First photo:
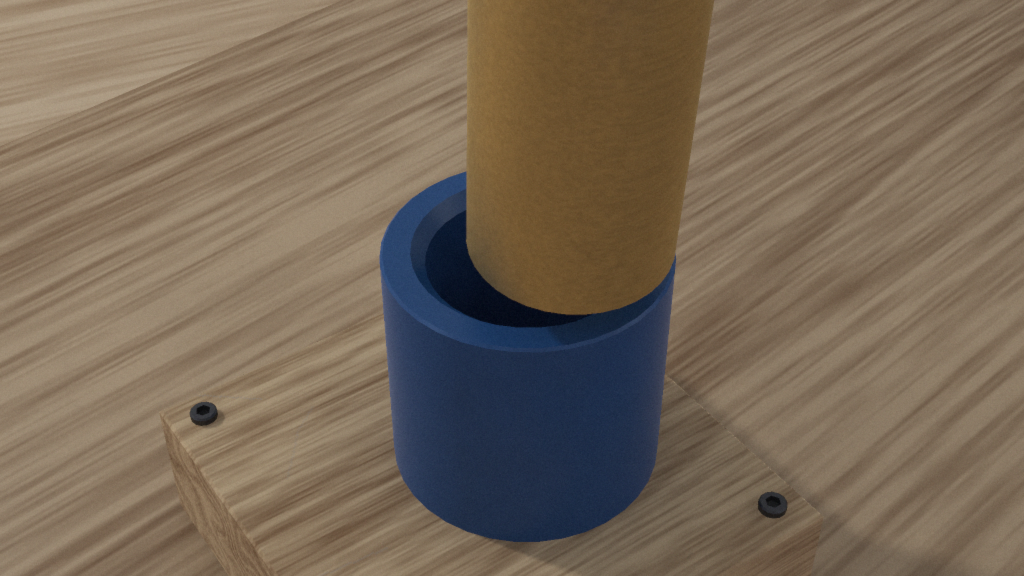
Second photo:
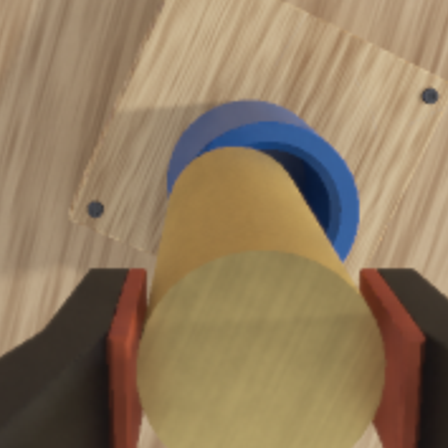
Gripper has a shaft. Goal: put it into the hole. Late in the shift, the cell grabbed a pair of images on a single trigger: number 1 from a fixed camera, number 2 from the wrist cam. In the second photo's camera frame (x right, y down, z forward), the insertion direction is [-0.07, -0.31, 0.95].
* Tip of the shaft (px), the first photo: (571, 237)
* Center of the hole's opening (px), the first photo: (527, 248)
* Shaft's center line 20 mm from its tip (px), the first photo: (580, 122)
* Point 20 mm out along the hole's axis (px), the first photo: (528, 130)
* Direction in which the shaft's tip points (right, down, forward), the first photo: [-0.03, 0.69, 0.72]
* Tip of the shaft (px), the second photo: (234, 212)
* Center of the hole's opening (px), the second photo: (267, 215)
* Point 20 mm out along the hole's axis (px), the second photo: (280, 238)
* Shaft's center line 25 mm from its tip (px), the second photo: (237, 233)
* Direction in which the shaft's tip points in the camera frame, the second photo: [0.00, -0.25, 0.97]
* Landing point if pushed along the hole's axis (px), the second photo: (231, 205)
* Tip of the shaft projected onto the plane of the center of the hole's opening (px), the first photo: (569, 277)
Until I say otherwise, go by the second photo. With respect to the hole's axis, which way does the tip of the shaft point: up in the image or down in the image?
Down
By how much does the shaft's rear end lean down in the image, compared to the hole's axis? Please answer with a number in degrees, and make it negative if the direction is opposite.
-4
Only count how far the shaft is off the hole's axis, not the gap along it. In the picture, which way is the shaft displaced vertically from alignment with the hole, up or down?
Up
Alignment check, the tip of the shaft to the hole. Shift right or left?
Right
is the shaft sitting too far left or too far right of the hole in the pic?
too far left
